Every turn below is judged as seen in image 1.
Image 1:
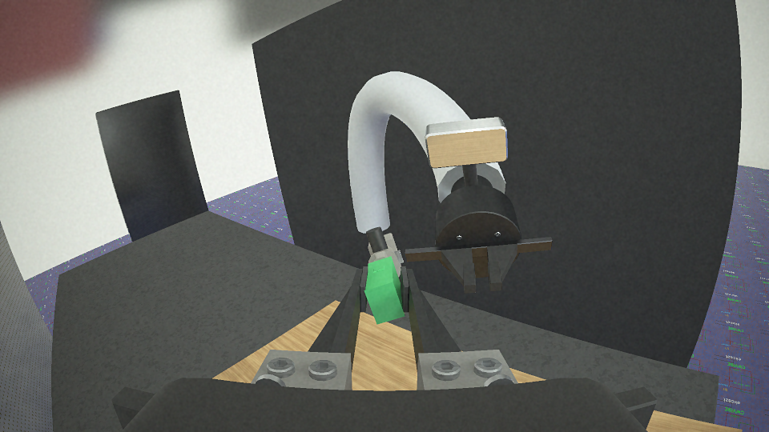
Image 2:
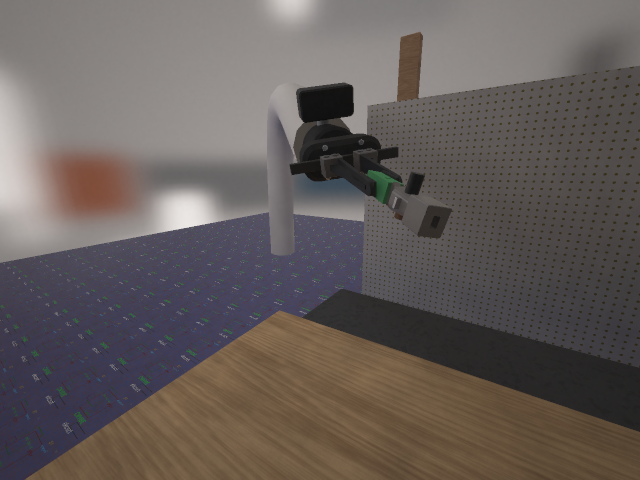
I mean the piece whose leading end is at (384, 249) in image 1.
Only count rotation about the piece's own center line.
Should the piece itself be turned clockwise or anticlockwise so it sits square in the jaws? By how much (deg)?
18.5° clockwise
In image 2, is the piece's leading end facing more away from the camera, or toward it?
Toward
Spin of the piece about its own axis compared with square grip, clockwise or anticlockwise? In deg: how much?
18.5° anticlockwise
